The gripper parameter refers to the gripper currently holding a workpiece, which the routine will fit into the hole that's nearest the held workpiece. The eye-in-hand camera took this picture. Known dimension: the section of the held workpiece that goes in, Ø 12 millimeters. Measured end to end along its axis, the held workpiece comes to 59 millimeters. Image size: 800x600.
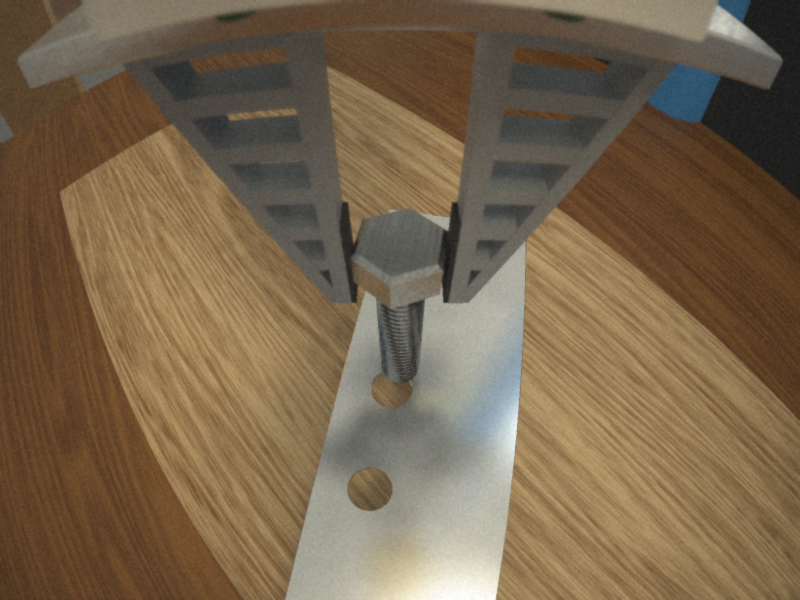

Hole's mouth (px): (391, 388)
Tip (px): (400, 367)
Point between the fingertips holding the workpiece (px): (400, 291)
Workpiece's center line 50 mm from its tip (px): (400, 268)
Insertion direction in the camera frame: [0.00, 0.56, 0.83]
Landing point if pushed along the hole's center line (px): (400, 369)
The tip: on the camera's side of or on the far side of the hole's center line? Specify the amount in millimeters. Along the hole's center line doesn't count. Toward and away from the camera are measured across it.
Far side, 6.6 mm
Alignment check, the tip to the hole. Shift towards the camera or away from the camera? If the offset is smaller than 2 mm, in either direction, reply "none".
Towards
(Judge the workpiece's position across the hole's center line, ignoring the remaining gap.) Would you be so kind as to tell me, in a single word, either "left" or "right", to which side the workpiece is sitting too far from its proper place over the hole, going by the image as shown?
right
